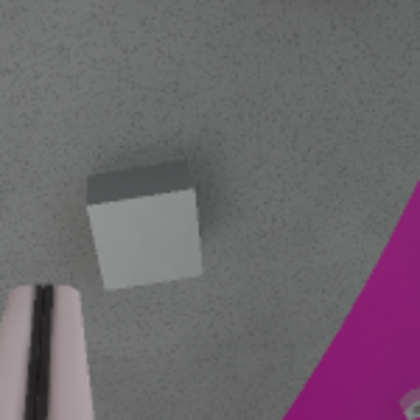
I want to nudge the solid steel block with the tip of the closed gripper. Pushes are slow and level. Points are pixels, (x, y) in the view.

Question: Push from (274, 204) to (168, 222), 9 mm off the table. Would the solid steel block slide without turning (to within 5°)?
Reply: Yes
